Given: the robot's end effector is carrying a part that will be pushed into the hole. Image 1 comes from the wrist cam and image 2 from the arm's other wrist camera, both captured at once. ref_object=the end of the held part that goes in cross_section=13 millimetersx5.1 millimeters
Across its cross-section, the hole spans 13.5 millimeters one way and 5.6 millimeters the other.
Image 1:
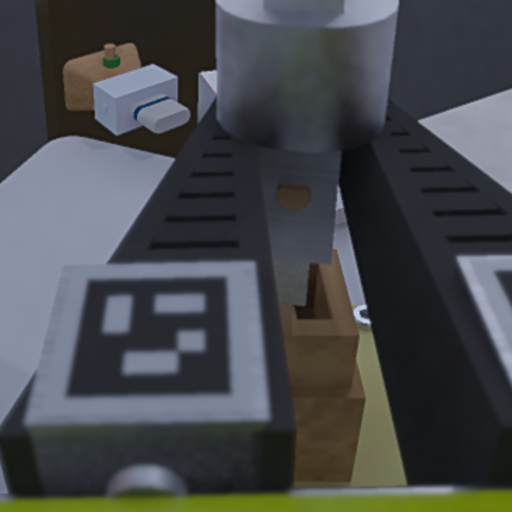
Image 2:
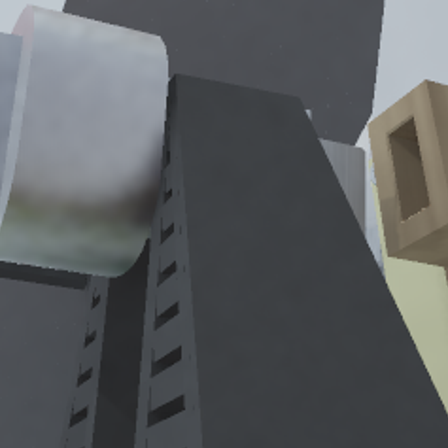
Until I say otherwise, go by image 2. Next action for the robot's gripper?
Twist the part 11° anticlockwise, as seen from its back end. Move the part 5.7 mm toward the top of the picture and 0.9 mm toward the viewer. Then push it straight in.
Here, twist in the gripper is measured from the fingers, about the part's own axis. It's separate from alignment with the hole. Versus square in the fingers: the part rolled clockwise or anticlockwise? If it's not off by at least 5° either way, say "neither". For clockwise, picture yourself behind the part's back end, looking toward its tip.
Clockwise
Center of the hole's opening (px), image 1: [308, 288]
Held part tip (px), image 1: [291, 277]
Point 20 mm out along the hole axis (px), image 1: [319, 191]
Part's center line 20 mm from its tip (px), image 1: [297, 171]
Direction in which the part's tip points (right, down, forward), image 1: [0.01, 0.89, 0.46]
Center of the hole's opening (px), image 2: [406, 167]
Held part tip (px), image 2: [355, 199]
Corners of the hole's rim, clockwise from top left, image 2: [386, 134], [411, 116], [428, 204], [400, 220]
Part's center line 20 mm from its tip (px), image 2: [222, 172]
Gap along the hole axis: 6.4 mm
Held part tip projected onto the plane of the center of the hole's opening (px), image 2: [393, 207]
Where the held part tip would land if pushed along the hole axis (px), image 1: [289, 307]
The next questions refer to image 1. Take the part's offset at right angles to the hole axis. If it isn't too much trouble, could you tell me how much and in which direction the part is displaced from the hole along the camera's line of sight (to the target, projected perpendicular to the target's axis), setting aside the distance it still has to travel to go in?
5.0 mm toward the camera
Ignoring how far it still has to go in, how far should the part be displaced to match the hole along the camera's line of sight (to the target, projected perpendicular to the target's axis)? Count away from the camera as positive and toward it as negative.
+5.0 mm
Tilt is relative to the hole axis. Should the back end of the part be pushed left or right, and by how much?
Right, 2°
